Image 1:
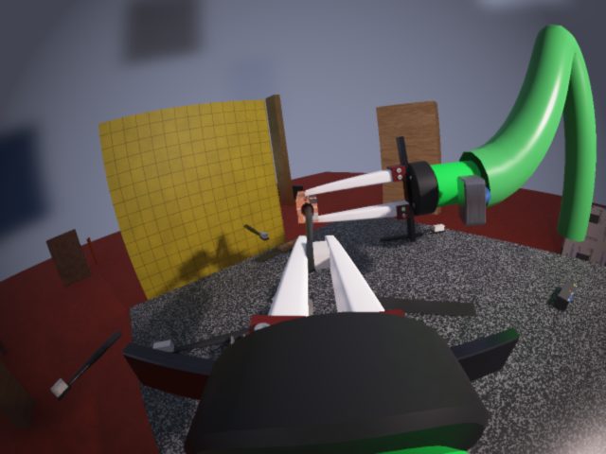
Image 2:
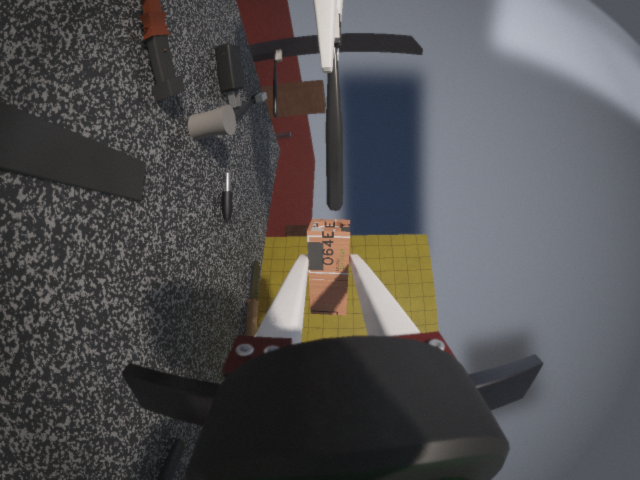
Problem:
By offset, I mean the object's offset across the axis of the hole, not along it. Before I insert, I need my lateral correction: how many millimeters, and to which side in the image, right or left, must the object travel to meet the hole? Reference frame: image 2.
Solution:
3.4 mm, left

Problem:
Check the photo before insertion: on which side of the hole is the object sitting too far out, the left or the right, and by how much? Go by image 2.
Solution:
The right, 3.4 mm

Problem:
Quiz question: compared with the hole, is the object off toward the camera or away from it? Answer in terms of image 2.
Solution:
Toward it

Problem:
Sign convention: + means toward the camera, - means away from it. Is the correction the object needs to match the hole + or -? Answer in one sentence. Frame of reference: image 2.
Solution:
The correction is -.

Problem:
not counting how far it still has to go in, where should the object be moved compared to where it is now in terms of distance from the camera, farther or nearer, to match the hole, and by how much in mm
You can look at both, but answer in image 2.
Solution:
farther, 1.9 mm
